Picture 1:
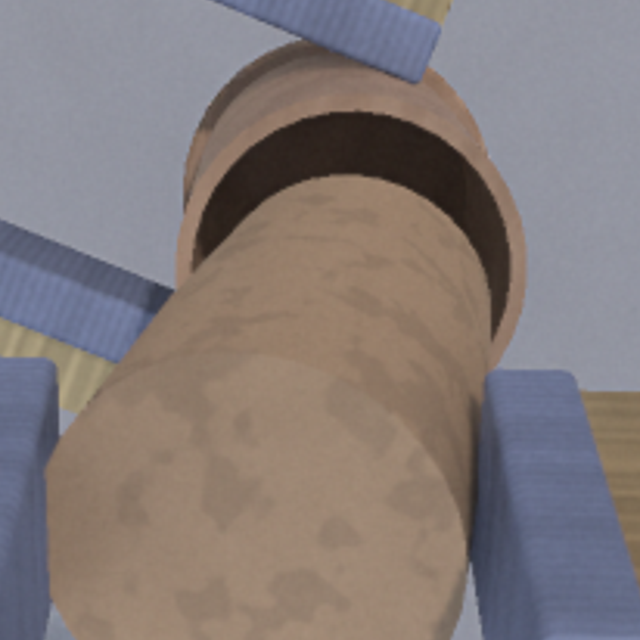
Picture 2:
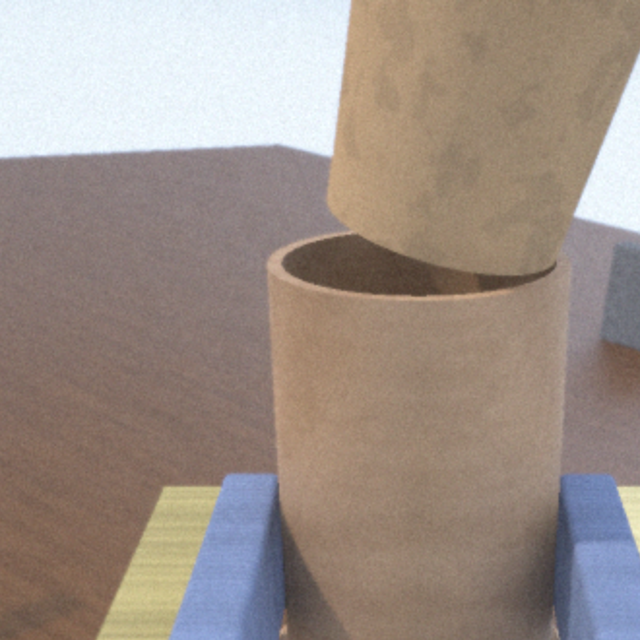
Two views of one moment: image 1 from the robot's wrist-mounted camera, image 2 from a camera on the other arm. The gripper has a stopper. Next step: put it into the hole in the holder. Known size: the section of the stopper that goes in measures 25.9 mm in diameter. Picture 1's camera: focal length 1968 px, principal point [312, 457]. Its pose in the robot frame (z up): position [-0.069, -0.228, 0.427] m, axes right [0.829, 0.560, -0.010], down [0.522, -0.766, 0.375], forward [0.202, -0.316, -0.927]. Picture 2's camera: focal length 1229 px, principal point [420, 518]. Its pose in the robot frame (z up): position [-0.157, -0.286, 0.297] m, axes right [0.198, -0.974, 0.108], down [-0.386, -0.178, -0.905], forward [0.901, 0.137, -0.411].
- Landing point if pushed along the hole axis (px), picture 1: [350, 301]

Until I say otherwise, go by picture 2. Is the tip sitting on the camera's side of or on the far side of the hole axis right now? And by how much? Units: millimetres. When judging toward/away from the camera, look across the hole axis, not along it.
Far side, 1 mm

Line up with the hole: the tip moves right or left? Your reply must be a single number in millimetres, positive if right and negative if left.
-2

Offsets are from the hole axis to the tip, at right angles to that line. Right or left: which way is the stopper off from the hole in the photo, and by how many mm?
Right, 2 mm
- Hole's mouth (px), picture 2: [419, 259]
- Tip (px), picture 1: [352, 309]
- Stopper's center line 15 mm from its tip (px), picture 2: [484, 66]
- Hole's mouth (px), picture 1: [351, 272]
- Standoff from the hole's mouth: 3 mm
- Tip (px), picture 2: [442, 225]
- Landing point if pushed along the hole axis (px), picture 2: [442, 257]
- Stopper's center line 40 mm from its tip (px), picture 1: [253, 543]
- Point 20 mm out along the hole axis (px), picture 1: [360, 323]

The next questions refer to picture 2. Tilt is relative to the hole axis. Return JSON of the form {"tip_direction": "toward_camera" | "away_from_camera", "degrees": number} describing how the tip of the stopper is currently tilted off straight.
{"tip_direction": "away_from_camera", "degrees": 6}

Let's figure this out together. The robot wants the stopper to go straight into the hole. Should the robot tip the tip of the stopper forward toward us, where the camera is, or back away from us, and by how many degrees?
Forward toward us, 6 degrees.

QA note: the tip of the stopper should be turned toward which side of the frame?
Right
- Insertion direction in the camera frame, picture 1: [-0.01, -0.27, 0.96]
